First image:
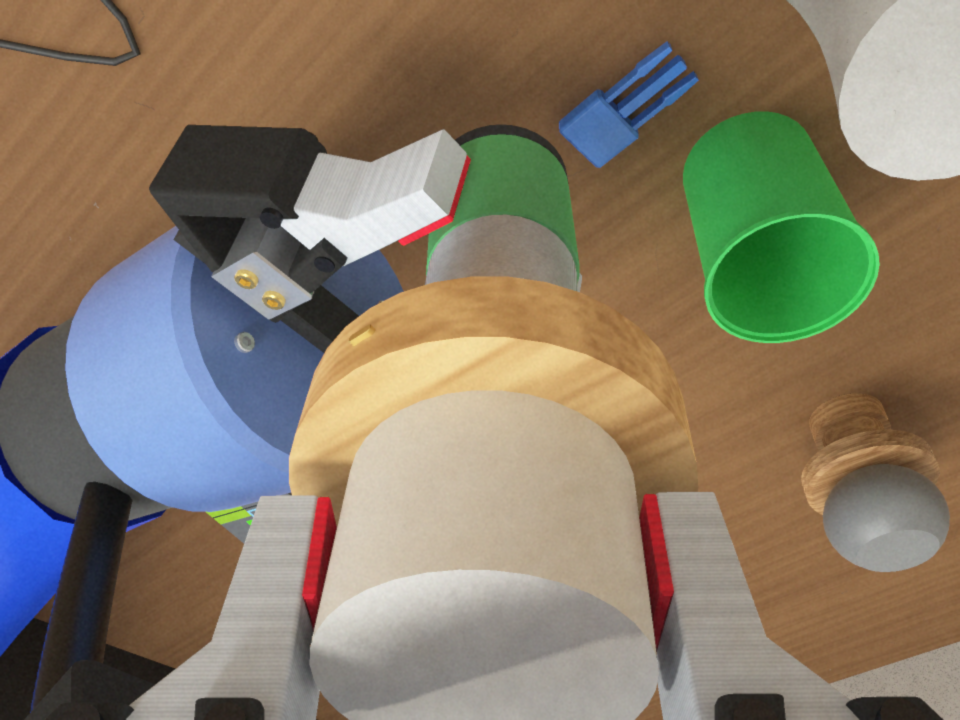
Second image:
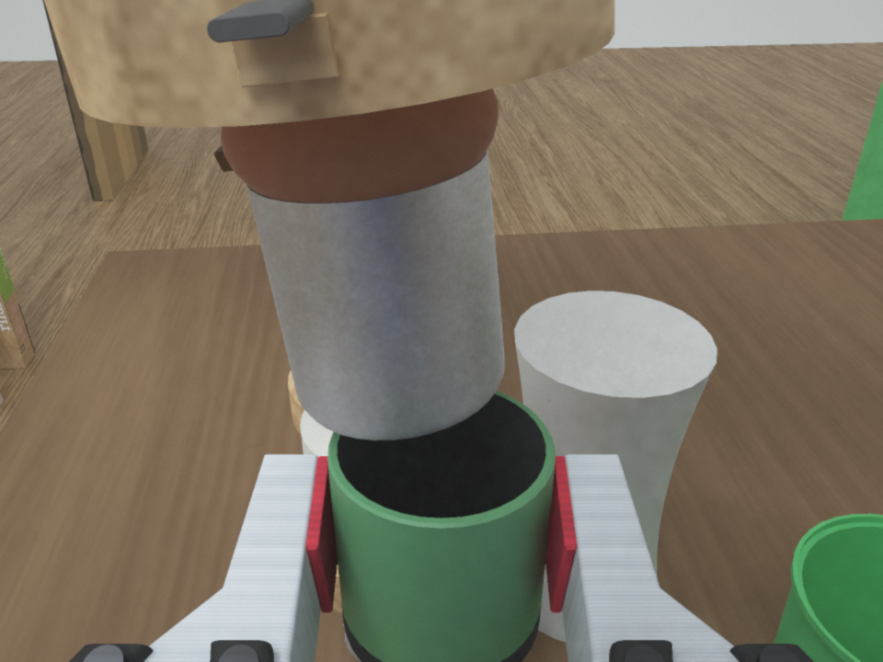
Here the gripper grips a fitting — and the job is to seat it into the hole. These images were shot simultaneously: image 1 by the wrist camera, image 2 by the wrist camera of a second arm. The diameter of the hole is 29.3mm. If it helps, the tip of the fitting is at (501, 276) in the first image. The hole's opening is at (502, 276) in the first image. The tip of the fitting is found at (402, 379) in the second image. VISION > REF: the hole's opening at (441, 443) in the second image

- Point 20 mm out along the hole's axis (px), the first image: (505, 343)
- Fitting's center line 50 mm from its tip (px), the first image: (492, 462)
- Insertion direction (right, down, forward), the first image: [0.00, -0.71, 0.71]
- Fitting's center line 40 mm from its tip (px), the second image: (355, 87)
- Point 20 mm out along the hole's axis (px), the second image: (441, 320)
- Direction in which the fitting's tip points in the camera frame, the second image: [0.11, 0.87, 0.49]
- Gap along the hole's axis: 8.3 mm
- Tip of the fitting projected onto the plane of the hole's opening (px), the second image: (403, 426)
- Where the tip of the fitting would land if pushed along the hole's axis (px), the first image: (501, 250)

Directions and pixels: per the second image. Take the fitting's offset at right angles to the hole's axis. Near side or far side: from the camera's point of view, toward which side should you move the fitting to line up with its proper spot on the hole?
Near side

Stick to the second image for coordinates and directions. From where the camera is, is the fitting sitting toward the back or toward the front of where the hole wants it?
back

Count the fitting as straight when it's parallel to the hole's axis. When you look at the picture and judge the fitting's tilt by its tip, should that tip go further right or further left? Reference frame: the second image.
The tip should go further left.

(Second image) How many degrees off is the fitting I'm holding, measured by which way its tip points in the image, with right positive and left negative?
6.2°

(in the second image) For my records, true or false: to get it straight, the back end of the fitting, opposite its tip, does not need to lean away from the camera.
True

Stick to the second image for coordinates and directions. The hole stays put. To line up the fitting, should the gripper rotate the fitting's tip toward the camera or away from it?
Rotate the tip 1.7° away from the camera.

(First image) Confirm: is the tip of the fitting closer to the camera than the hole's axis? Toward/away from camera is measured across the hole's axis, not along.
Yes

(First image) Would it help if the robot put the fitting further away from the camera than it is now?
Yes

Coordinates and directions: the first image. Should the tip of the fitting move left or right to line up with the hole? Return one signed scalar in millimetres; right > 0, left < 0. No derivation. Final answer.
0.2
